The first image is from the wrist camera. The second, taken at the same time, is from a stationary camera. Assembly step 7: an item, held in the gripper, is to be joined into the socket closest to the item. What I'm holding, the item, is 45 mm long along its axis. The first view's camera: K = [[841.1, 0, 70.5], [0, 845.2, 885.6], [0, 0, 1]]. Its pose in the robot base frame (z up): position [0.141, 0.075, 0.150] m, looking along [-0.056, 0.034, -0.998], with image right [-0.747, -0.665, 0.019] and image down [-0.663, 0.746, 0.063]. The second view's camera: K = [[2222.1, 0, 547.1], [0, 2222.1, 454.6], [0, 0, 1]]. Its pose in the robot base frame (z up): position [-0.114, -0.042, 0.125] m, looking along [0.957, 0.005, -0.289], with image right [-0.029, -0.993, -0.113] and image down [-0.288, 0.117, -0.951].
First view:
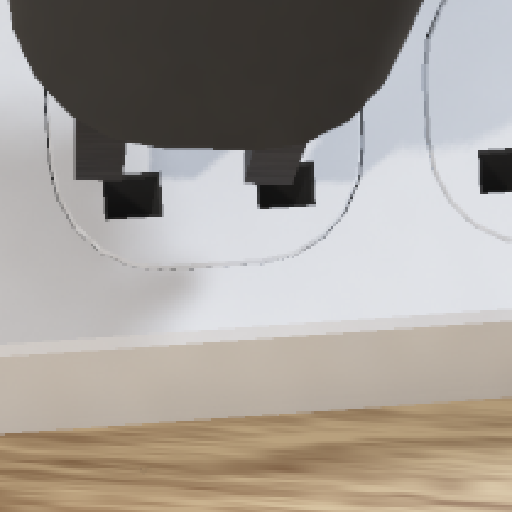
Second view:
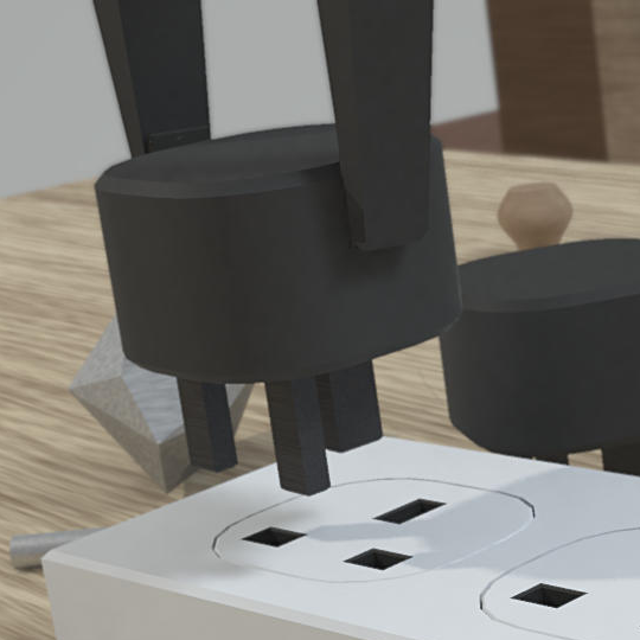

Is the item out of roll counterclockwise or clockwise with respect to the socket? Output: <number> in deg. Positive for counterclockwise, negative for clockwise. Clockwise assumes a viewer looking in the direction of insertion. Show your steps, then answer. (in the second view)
Across its bottom, its midline runs from [247, 482] to [375, 438]
Matched to the socket, that would run from [252, 483] to [370, 437]
So it's rolled about 5° clockwise
So: -5

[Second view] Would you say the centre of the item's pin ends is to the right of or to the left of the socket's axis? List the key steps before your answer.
Bottom at [313, 459], socket at [373, 527]
Gap along the axis ≈ 11.2 mm
Pushed straight in, it lands at [324, 533]
Its miss has a component of 49.3 px left
Scale that way ≈ 6.94 px/mm
Offset = 49.3 / 6.94 = 7.1 mm
So: left

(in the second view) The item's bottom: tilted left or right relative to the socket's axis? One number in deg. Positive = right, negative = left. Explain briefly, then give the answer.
Bottom at [313, 459]
30 mm back along its center line: [282, 255]
If it were straight, that would be at [282, 255]
The difference has a component of 0.0 px left
At about 7.21 px/mm, that's 0.0 / 7.21 = 0.0 mm
Its top leans asin(0.0 / 30) = 0° that way
So: 0
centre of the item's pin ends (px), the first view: [184, 91]
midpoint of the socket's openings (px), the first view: [204, 120]
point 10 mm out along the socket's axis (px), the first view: [218, 55]
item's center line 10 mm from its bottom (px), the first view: [197, 16]
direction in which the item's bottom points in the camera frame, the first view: [-0.02, -0.06, 1.00]
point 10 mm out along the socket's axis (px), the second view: [363, 461]
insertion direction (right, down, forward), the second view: [0.11, 0.95, 0.29]
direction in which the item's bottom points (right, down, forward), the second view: [0.11, 0.95, 0.29]
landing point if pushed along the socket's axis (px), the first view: [172, 160]
